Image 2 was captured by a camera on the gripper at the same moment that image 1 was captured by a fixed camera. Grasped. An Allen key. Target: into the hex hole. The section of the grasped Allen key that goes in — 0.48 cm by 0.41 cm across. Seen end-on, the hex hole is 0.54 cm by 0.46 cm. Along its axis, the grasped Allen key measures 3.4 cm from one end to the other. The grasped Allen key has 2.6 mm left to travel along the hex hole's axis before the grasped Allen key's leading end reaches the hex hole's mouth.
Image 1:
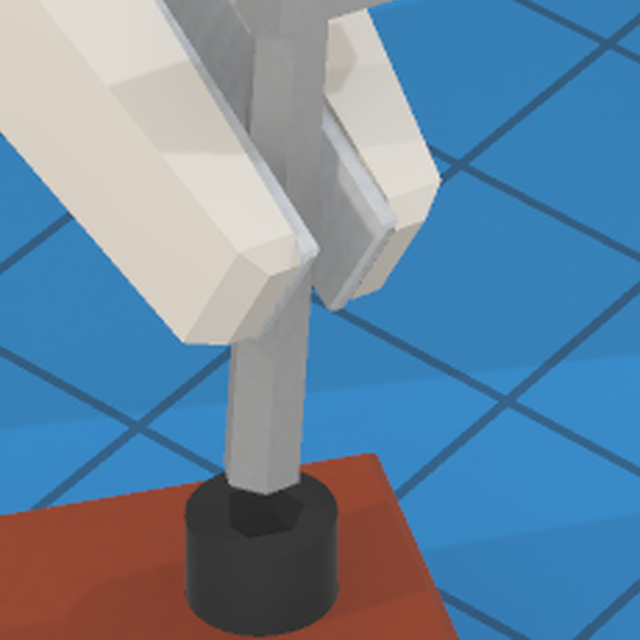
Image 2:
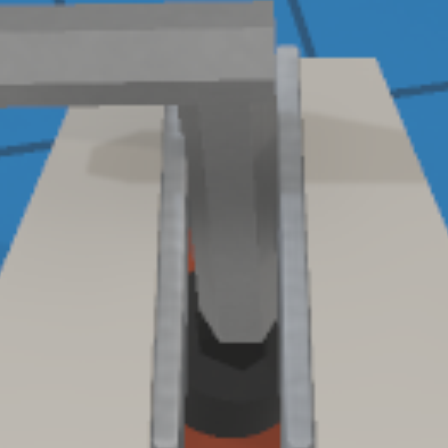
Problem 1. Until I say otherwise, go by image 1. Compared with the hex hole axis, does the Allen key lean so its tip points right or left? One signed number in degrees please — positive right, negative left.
-4

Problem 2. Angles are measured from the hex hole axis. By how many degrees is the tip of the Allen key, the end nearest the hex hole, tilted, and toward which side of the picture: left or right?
4° to the left

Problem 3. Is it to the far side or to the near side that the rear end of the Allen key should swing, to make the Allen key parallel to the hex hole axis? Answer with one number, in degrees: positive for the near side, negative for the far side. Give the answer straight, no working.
6

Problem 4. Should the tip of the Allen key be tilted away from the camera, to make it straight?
Yes

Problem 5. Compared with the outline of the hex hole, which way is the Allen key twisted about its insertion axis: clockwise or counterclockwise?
It's twisted counterclockwise.

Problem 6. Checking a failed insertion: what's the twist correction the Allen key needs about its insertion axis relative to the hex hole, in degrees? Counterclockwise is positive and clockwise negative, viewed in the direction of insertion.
-23°

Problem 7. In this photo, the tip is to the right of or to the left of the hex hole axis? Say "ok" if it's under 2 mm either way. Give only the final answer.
ok

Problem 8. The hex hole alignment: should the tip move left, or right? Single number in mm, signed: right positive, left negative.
0
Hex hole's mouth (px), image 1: (261, 511)
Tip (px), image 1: (260, 477)
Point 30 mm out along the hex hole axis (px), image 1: (255, 88)
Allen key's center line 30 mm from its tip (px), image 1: (289, 25)
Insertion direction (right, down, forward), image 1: [-0.04, 0.88, 0.48]
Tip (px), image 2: (241, 310)
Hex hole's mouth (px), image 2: (237, 329)
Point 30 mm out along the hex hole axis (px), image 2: (289, 79)
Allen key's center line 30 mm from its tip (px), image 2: (224, 73)
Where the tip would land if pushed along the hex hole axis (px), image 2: (237, 328)
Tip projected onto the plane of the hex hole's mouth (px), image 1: (261, 512)

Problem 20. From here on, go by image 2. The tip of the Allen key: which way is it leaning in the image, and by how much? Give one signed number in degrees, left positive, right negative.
-6°

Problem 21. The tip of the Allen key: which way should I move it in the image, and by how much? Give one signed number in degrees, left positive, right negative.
6°
